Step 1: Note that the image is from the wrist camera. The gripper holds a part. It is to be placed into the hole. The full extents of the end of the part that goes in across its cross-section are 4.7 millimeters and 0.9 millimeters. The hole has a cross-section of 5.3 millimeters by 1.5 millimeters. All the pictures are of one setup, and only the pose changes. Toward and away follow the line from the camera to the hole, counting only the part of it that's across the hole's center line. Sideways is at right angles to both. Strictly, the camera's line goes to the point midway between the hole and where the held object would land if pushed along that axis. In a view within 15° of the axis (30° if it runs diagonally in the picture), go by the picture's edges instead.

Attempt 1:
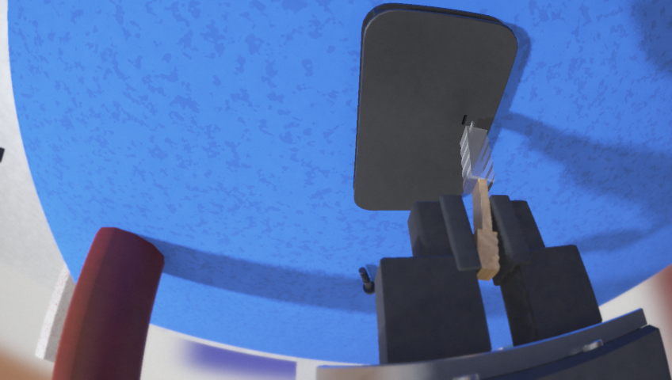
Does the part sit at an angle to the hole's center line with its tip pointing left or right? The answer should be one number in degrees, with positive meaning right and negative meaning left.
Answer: +11

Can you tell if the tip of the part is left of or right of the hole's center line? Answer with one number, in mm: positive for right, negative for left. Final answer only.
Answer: +1.6
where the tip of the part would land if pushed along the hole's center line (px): [468, 120]

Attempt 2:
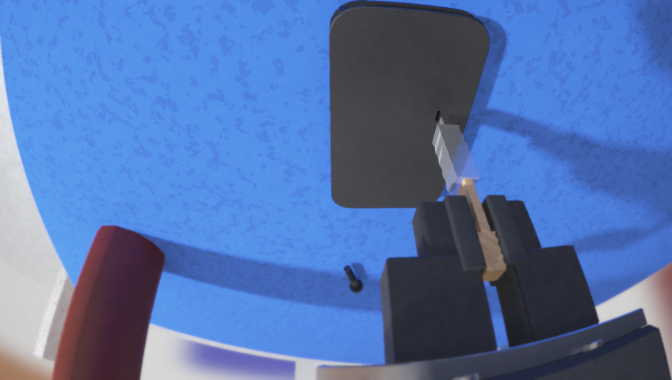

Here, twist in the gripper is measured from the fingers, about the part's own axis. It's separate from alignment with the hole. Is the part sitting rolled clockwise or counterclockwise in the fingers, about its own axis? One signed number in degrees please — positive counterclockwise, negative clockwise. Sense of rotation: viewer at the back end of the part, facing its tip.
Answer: 0

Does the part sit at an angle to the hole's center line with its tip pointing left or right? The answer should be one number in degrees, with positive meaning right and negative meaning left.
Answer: 0

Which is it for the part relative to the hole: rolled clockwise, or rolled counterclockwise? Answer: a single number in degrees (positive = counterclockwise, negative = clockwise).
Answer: 0

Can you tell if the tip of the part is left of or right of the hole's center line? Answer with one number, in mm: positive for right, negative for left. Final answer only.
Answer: 0.0
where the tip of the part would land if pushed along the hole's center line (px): [437, 116]

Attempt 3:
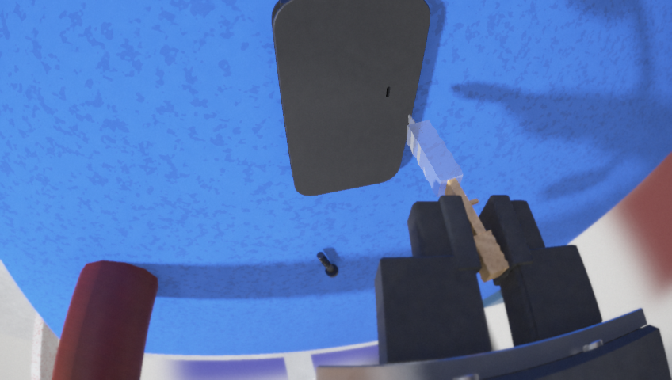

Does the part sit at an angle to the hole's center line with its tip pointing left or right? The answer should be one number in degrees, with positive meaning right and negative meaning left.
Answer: 0

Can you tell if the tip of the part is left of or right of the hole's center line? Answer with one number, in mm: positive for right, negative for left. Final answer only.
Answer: +1.3
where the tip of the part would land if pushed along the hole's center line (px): [392, 93]

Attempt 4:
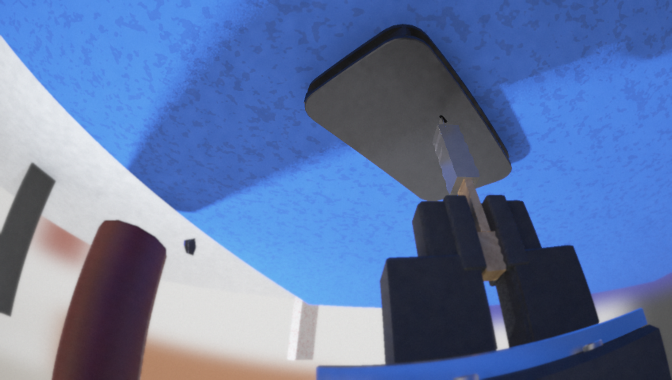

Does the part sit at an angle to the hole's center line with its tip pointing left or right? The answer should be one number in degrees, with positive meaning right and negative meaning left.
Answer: -9

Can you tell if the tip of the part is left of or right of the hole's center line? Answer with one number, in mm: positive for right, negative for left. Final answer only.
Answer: -1.4
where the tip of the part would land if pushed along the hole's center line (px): [439, 115]

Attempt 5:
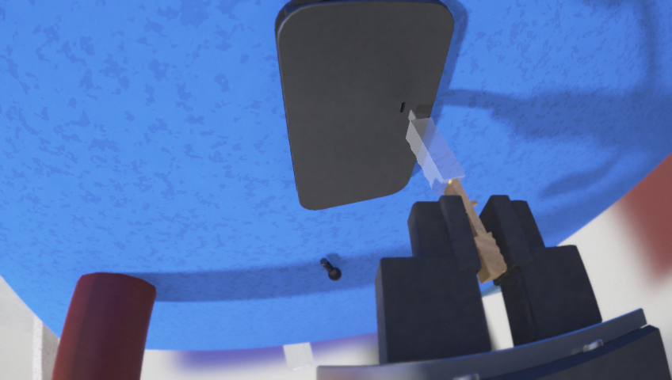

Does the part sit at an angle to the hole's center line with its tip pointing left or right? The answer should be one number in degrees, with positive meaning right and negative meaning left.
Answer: 0

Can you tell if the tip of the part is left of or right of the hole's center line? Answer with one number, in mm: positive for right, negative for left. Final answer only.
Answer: +1.0
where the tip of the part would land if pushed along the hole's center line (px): [406, 108]

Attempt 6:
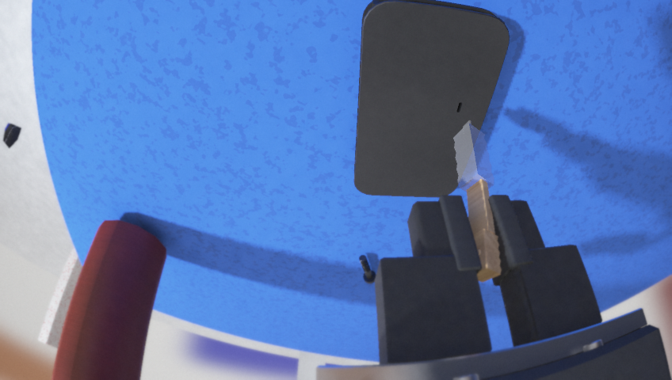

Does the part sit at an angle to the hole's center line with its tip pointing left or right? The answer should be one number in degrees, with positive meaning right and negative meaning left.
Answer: +8

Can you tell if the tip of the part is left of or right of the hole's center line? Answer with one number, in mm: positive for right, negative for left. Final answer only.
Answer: 0.0
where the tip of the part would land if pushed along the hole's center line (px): [459, 107]

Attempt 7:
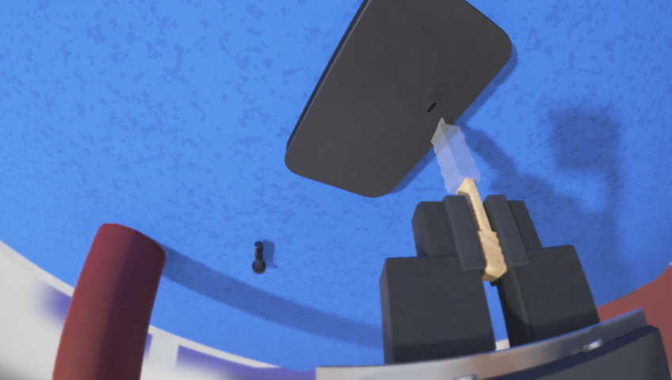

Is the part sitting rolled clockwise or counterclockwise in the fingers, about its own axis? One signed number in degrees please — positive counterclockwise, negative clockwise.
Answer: -10

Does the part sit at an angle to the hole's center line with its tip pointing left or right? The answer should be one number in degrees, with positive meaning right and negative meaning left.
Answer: 0

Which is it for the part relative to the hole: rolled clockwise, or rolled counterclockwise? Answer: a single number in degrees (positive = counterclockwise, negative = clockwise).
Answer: +17

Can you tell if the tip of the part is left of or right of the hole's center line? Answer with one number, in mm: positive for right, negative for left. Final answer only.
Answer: +0.9
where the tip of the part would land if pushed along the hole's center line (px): [436, 113]

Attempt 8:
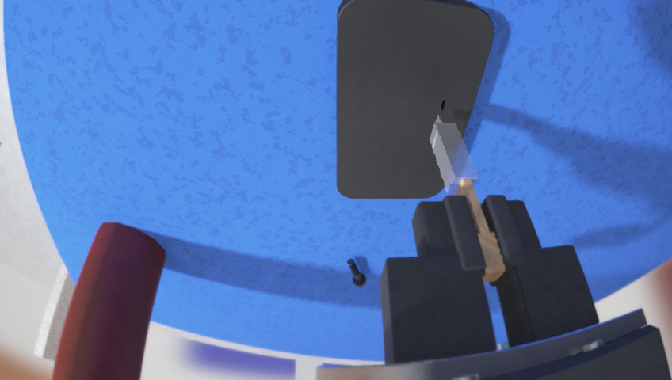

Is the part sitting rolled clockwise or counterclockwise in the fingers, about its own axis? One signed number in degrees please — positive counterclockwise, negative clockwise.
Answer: 0

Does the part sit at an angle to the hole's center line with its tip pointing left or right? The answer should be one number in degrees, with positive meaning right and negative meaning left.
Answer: 0

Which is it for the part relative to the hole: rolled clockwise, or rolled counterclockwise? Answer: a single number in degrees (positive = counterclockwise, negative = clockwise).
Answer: 0

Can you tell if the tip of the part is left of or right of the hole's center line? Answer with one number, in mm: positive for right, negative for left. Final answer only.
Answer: -4.6
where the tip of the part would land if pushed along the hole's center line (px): [432, 108]
